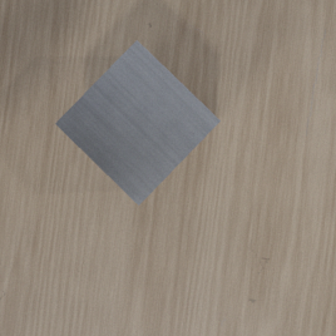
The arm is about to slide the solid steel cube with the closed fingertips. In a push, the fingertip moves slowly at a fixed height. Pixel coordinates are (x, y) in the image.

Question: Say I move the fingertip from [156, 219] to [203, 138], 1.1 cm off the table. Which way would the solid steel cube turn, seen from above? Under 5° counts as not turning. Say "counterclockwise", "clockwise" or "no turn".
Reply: counterclockwise

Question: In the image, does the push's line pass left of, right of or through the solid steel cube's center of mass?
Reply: Right of it

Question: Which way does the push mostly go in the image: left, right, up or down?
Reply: up
